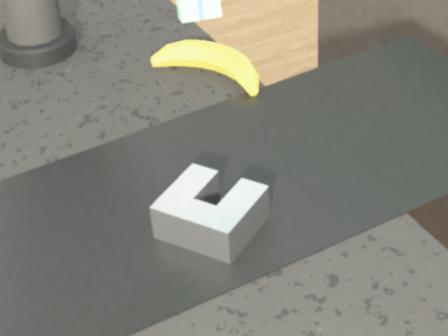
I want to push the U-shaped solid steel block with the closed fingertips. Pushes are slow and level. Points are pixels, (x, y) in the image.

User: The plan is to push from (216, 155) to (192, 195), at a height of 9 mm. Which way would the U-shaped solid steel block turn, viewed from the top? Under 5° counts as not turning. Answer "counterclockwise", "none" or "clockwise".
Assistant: counterclockwise

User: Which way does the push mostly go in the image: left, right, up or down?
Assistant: down
